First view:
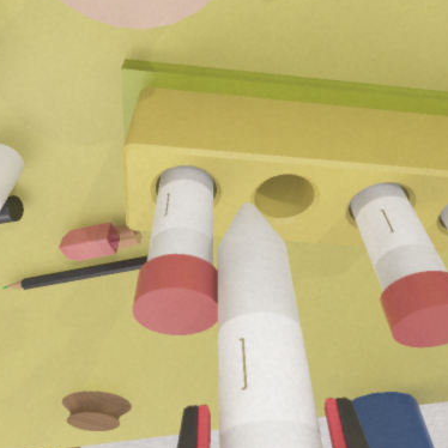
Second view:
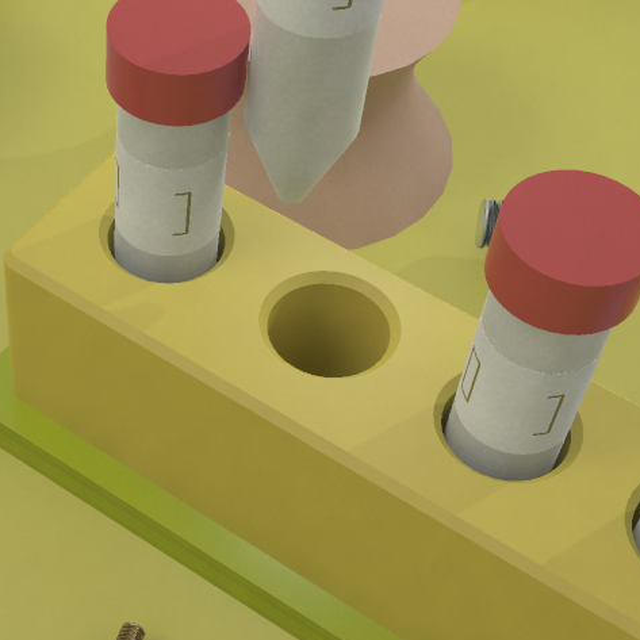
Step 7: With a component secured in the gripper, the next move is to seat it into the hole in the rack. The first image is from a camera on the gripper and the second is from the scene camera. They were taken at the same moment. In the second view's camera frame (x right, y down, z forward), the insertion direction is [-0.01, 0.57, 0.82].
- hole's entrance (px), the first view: (284, 200)
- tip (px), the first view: (247, 208)
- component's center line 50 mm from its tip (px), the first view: (262, 362)
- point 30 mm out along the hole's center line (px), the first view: (298, 265)
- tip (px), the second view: (290, 194)
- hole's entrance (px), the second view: (329, 323)
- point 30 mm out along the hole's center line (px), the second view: (352, 206)
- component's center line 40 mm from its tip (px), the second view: (317, 14)
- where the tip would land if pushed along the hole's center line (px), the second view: (282, 252)
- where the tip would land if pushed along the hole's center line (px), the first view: (244, 178)

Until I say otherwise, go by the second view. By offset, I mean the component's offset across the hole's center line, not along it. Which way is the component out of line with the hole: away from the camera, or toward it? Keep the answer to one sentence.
It is out of line away from the camera.

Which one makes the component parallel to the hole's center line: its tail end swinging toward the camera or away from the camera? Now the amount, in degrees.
0.0°
